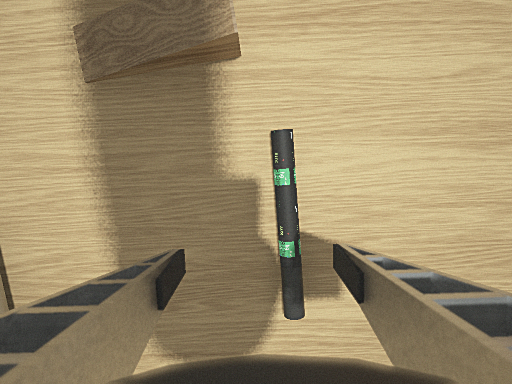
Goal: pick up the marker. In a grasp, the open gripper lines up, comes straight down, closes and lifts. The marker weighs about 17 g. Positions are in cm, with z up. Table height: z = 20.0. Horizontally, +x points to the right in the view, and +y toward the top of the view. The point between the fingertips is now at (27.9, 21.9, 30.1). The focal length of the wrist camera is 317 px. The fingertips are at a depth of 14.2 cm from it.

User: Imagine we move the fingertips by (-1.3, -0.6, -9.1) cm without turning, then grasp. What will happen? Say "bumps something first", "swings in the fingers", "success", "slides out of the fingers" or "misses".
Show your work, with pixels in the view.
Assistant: Open fingertips: (194, 227) and (284, 224)
Their height above the table: 1.0 cm
Way in: a finger hits the marker at (288, 218).
Answer: bumps something first

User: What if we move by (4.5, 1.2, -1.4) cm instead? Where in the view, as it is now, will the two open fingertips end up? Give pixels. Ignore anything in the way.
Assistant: (283, 226) and (418, 221)

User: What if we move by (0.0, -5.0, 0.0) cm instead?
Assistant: (188, 364) and (329, 359)
